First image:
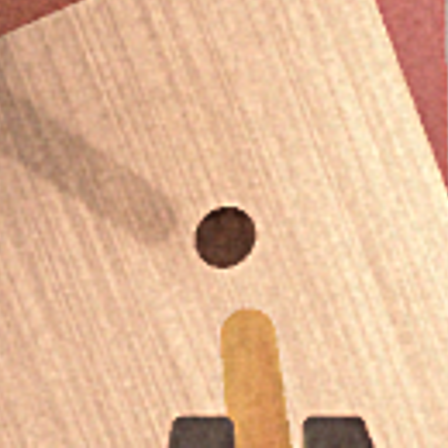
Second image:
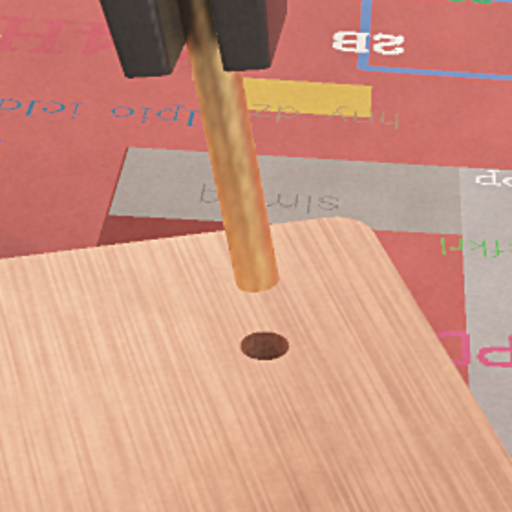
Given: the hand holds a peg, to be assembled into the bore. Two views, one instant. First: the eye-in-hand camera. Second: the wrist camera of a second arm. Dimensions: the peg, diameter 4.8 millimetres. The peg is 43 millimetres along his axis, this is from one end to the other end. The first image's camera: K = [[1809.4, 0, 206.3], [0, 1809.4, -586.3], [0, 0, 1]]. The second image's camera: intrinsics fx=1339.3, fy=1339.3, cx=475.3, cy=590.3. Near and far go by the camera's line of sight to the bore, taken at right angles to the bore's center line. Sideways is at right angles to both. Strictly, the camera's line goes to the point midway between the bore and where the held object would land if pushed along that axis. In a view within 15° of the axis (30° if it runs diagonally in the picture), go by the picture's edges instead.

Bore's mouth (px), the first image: (225, 237)
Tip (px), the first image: (248, 336)
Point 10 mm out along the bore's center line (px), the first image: (247, 293)
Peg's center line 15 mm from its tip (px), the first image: (258, 430)
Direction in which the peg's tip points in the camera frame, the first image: [-0.03, 0.03, 1.00]
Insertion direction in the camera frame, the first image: [-0.18, -0.03, 0.98]
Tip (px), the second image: (257, 281)
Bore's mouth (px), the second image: (264, 345)
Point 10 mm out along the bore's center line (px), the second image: (262, 272)
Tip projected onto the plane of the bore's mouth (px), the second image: (260, 361)
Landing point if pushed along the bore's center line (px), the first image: (224, 272)
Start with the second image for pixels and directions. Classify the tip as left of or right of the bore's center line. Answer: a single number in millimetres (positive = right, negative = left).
-0.5
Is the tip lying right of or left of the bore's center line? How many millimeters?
Left, 0.5 mm
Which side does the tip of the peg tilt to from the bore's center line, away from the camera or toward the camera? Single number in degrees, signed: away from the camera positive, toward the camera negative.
-5
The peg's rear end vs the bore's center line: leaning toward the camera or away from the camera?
Away
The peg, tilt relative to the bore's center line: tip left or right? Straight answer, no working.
Right
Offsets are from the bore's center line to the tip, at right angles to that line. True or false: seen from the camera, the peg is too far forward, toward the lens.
True
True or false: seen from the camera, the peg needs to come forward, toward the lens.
False
